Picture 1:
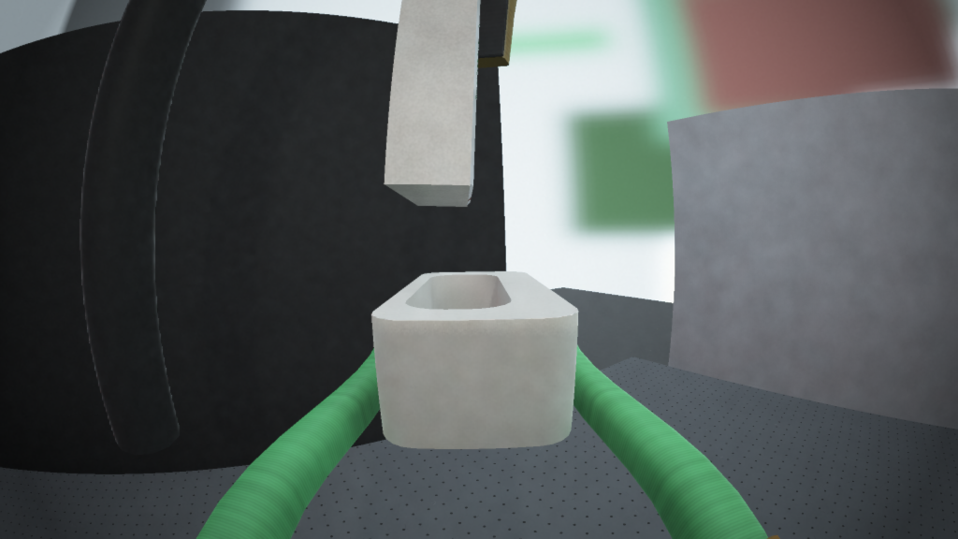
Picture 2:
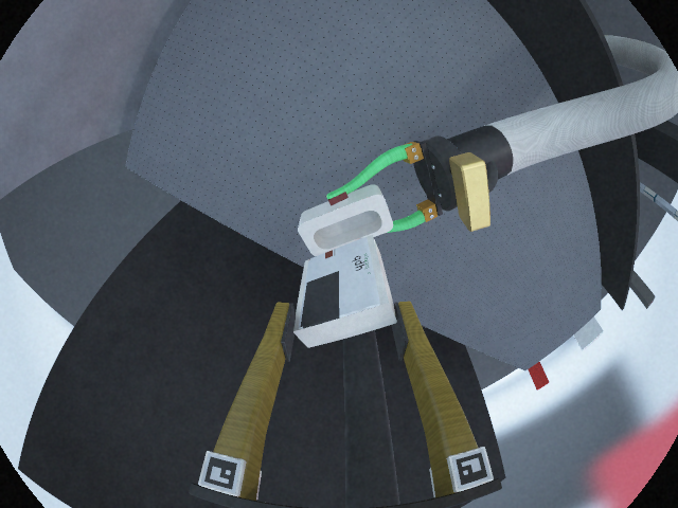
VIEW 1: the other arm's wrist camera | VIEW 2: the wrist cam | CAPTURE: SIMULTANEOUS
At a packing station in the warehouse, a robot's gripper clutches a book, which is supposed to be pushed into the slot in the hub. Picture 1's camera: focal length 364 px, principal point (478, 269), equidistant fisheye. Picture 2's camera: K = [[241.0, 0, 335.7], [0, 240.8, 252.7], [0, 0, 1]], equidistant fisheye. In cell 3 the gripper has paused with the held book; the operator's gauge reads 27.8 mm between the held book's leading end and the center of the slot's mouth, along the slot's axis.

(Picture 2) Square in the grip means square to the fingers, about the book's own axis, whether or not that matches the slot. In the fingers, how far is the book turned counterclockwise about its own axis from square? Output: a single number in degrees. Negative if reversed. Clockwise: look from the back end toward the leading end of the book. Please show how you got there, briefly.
Across its leading end, its midline runs from (309, 269) to (375, 244)
Square in the fingers, that would run from (305, 257) to (377, 256)
So it's rolled about 24° counterclockwise
Answer: 24
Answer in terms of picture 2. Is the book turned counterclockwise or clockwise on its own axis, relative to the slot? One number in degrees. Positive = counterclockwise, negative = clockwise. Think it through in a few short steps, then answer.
Across its leading end, its midline runs from (309, 269) to (375, 244)
Matched to the slot, that would run from (309, 268) to (376, 245)
So it's rolled about 2° counterclockwise
Answer: 2
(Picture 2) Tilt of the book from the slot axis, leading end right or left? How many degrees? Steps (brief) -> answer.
Leading end at (341, 257)
50 mm back along its center line: (342, 295)
If it were straight, that would be at (343, 297)
The difference has a component of 0.8 px left
At about 1.35 px/mm, that's 0.8 / 1.35 = 0.6 mm
Its back end leans asin(0.6 / 50) = 1° that way, so its leading end points right
Answer: Right, 1 degree
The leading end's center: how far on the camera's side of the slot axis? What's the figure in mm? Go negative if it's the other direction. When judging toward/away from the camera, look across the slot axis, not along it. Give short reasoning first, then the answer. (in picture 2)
Picture 2: leading end at (341, 257), slot at (347, 230)
Picture 1: leading end at (436, 198), slot at (461, 286)
Let g be the gap along the axis, d the offset away from picture 2's camera, and s the offset to the right in picture 2
s ≈ -7.2 mm
In picture 2 it looks 23.4 mm out along the axis: 0.51 g + 0.86 d + 0.03 s = 23.4
In picture 1 it looks 29.0 mm out along the axis: 0.99 g + 0.05 d - 0.13 s = 29.0
Solving: g = 27.8 mm, d = 11.0 mm
Answer: -11.0
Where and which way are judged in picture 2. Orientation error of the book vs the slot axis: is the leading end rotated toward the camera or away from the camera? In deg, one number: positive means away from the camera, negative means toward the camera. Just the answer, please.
3
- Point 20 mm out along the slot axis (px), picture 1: (460, 220)
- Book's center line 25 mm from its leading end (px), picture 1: (440, 125)
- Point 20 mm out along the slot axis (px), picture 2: (348, 241)
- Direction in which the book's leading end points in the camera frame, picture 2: [0.00, -0.55, 0.84]
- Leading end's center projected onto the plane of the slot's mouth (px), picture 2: (340, 240)
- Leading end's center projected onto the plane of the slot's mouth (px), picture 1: (438, 282)
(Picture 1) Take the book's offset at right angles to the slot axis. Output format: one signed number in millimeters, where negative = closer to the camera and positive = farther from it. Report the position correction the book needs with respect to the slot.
-10.9
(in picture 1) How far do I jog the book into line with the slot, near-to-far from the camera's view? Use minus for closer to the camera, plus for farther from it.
-10.9 mm
